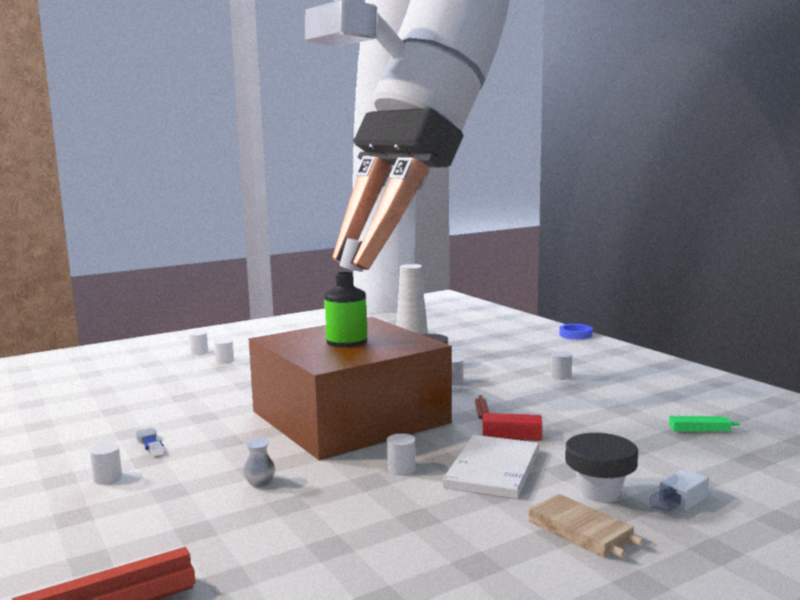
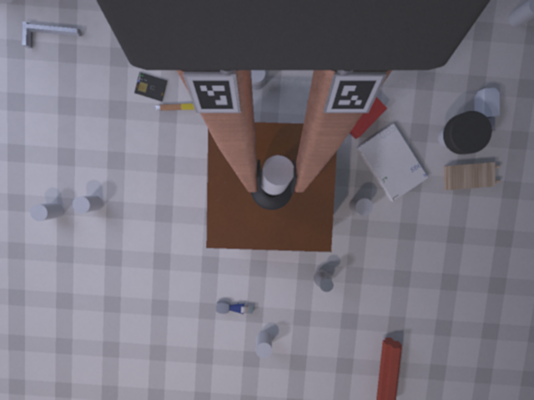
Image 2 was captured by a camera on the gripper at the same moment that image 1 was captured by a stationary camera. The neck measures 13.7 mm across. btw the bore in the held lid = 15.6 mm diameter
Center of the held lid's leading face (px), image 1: [351, 268]
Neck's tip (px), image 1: [344, 273]
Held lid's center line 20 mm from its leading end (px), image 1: [358, 243]
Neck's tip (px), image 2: [272, 189]
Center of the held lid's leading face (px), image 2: [273, 181]
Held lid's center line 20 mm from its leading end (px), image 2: [278, 171]
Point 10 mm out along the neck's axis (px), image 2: [272, 190]
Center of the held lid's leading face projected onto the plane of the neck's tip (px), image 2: [273, 181]
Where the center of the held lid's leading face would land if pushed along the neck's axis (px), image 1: [351, 272]
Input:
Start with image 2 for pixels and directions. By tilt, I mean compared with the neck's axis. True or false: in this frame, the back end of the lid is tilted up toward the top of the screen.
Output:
True
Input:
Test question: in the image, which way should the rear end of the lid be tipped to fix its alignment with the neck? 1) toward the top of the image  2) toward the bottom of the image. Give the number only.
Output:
2
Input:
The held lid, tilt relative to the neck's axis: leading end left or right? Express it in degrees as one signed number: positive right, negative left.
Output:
-6.1
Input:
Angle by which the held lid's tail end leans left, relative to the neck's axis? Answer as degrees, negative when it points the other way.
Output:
-6.1
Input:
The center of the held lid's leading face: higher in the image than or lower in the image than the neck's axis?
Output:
Higher
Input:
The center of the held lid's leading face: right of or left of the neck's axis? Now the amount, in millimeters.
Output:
Right, 1 mm
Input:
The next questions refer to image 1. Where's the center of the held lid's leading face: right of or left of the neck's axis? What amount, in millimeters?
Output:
Right, 5 mm
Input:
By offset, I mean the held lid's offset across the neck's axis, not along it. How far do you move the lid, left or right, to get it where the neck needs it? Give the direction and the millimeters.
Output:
5 mm left
